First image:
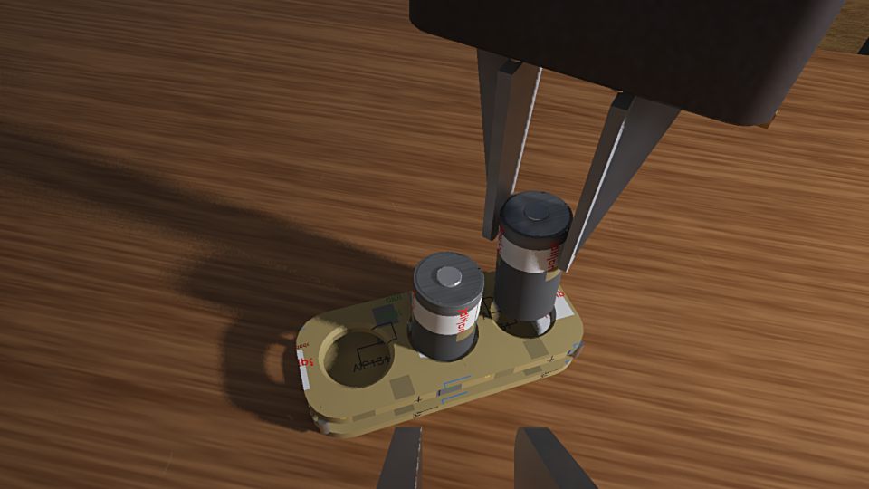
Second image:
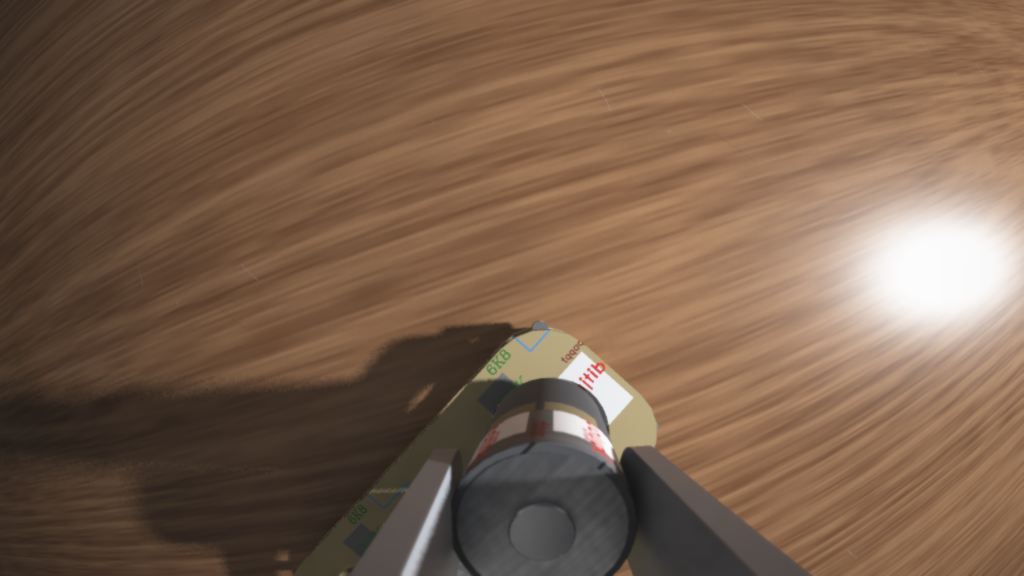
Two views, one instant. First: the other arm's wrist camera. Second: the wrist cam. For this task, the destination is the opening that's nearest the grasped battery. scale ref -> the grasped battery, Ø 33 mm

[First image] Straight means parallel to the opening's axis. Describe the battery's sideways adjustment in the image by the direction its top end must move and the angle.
Right, 5.1°
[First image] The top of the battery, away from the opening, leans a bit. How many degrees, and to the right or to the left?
5.1° to the left
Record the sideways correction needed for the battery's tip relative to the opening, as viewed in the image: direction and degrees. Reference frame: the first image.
Left, 5.1°
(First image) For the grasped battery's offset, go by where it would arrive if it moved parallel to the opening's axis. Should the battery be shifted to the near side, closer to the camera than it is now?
Yes
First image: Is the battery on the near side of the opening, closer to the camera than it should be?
No
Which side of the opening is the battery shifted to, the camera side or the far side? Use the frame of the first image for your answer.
The far side, 4 mm.
